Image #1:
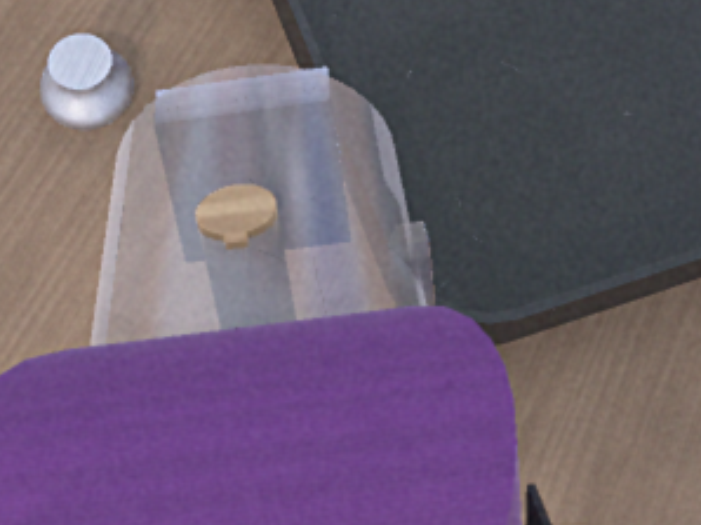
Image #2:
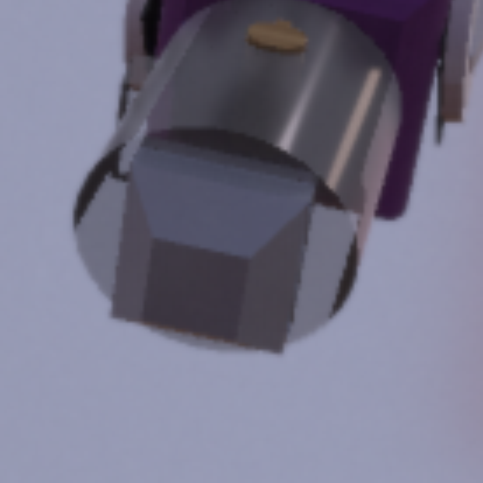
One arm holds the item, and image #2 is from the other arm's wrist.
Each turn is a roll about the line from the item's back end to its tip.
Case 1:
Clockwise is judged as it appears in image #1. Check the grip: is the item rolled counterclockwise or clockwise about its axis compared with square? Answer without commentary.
Counterclockwise
